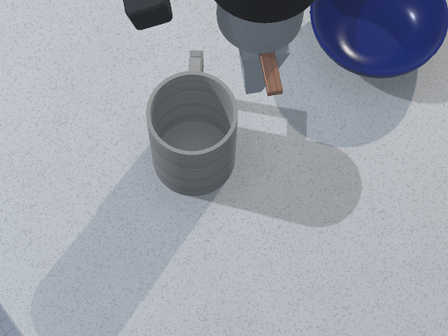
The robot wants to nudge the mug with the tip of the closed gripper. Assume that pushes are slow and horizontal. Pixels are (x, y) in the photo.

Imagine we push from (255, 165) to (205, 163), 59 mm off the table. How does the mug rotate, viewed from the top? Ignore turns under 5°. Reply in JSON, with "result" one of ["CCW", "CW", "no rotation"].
{"result": "CW"}
